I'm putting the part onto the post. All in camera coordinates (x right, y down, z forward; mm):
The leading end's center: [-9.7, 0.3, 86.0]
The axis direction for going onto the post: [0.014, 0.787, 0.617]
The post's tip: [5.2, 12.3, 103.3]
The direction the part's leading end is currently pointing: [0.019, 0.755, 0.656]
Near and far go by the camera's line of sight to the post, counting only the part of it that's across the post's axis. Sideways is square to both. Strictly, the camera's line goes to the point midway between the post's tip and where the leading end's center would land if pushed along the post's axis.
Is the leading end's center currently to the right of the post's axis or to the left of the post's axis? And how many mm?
Left, 15.0 mm
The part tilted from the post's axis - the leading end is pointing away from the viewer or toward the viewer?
Away
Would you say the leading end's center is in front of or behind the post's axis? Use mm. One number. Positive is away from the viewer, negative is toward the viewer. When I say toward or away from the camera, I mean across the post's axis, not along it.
-5.6
